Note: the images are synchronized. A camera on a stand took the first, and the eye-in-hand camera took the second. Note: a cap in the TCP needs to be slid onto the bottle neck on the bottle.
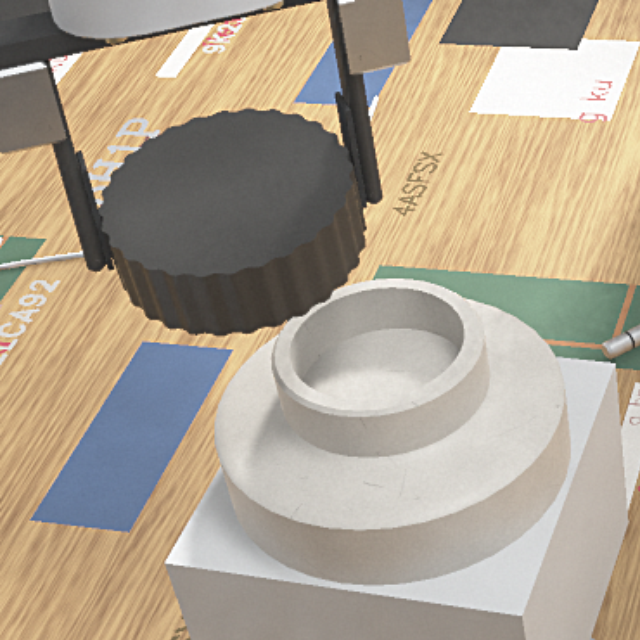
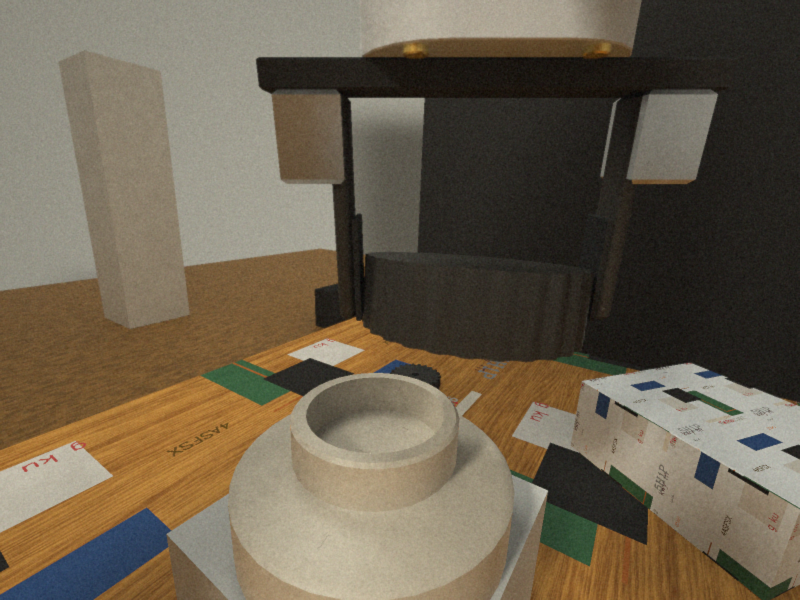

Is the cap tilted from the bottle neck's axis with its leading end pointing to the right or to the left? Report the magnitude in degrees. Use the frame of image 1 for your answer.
Right, 1.4°

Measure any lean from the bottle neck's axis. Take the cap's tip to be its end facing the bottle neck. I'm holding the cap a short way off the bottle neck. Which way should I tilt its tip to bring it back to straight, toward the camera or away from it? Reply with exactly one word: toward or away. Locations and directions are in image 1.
toward

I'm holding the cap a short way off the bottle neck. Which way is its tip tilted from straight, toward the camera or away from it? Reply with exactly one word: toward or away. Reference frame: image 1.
away
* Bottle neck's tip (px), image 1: [376, 341]
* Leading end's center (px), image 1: [243, 248]
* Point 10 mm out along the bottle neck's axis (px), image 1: [370, 310]
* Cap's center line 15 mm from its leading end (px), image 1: [229, 201]
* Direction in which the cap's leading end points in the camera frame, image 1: [0.09, 0.67, 0.74]
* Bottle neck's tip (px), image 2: [376, 408]
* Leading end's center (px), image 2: [467, 326]
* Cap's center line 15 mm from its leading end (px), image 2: [472, 274]
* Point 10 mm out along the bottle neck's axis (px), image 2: [376, 381]
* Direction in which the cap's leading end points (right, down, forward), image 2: [-0.07, 0.98, 0.17]
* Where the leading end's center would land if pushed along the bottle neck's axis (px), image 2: [459, 426]
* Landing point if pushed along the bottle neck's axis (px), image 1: [269, 351]
